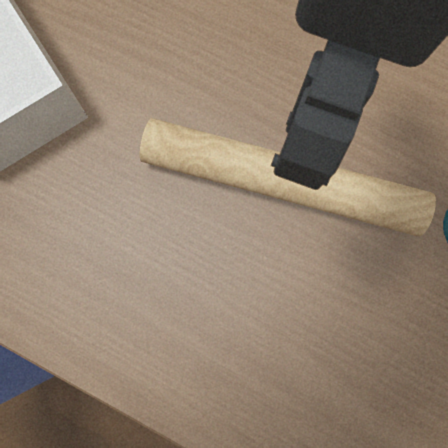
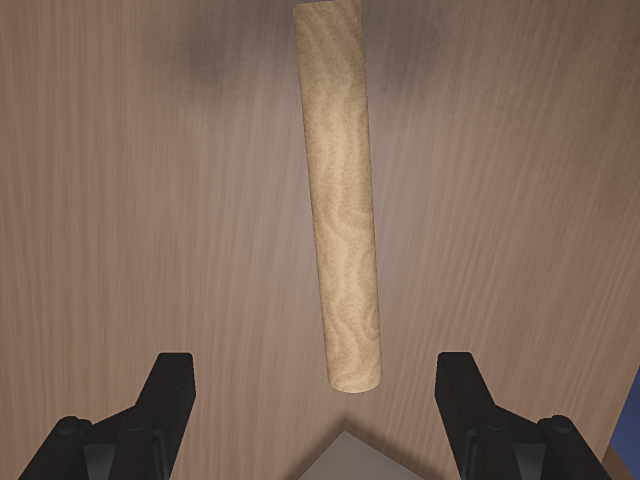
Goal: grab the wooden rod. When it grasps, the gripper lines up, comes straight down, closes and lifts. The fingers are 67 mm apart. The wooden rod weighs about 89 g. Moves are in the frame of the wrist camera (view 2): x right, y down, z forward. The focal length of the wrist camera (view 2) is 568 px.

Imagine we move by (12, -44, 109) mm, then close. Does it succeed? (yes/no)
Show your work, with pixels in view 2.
Open fingertips: (270, 225) and (413, 225)
Their height above the table: 37 mm
Way in: clear.
Between the pads: nothing. They close 6 mm short of it.
Answer: no

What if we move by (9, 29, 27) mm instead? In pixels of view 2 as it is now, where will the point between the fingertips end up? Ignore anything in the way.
(344, 444)

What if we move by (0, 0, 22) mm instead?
(314, 358)
